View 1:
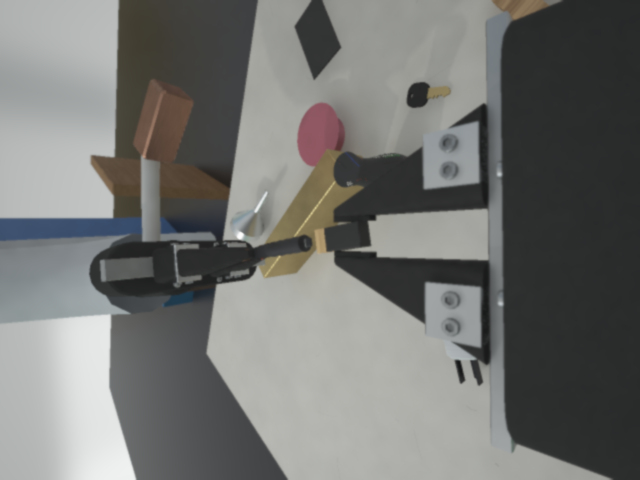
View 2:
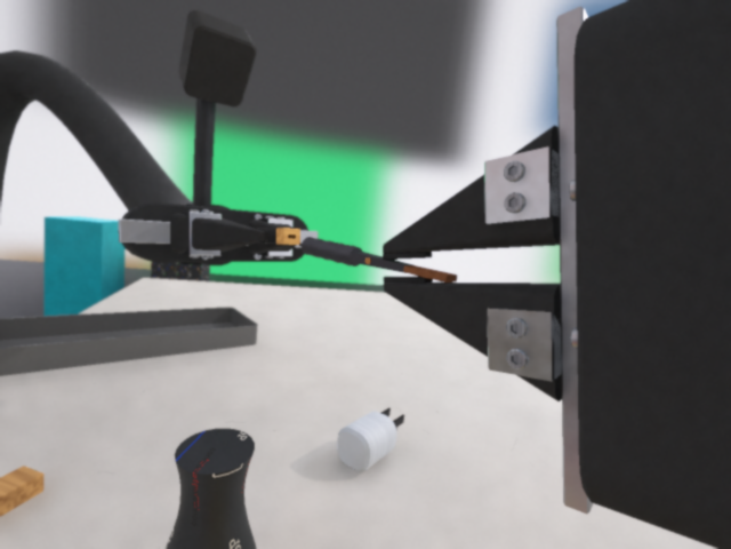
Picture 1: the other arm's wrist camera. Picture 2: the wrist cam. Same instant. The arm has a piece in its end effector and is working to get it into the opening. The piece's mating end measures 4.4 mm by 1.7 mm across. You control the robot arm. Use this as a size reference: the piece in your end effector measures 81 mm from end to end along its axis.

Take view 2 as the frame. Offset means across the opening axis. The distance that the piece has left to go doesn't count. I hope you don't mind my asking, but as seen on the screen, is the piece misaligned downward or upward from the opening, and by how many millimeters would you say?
Downward, 3.7 mm
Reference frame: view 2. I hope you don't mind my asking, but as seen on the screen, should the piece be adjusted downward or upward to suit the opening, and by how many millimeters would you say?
Upward, 3.7 mm
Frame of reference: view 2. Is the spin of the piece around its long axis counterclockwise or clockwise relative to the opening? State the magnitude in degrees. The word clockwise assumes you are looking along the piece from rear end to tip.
Hard to tell from this view: somewhere between 7° clockwise and 23° counterclockwise. I'd look again from closer, or from another side.
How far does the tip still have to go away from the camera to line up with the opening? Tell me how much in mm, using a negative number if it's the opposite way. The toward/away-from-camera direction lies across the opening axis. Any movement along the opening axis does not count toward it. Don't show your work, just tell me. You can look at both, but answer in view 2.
+1.0
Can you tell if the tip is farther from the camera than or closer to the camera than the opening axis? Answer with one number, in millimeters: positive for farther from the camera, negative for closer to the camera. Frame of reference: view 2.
-1.0
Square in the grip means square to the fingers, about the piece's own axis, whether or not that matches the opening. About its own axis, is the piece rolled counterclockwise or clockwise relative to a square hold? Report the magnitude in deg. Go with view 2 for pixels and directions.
Unclear from this view: somewhere between 7° clockwise and 23° counterclockwise. A closer look or another angle would help.
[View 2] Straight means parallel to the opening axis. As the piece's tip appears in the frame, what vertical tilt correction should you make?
Tip tilted down
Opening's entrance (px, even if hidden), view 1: (321, 241)
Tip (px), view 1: (311, 242)
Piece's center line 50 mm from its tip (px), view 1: (258, 252)
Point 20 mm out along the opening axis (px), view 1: (291, 246)
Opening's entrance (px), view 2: (292, 236)
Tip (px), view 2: (302, 244)
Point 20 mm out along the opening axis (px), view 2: (318, 237)
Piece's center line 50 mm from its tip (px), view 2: (381, 262)
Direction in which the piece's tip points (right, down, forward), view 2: [-0.72, -0.19, 0.66]
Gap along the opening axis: 9.9 mm
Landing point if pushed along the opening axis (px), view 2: (290, 243)
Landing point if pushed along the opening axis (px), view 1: (326, 239)
